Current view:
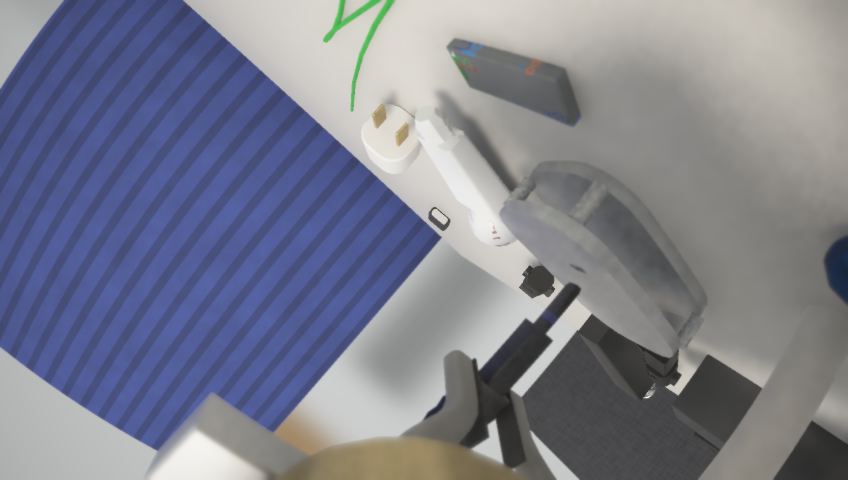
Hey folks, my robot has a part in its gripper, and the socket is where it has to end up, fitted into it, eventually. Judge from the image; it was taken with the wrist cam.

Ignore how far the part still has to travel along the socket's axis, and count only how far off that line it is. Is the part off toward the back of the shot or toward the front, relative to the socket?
Toward the front

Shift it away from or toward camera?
Away

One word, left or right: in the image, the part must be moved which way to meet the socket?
left
